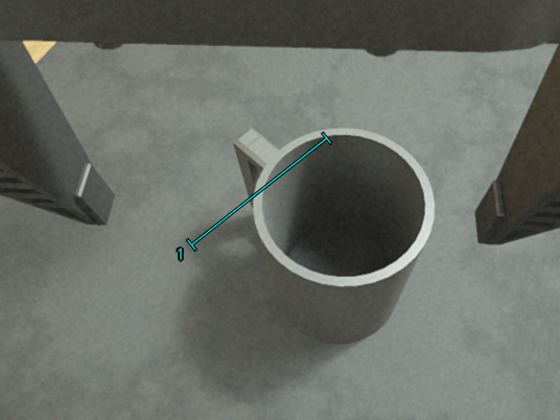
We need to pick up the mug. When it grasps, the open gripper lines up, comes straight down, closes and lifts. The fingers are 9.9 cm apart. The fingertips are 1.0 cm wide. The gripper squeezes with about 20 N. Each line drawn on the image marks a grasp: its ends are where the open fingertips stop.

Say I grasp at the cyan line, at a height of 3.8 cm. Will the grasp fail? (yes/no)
no
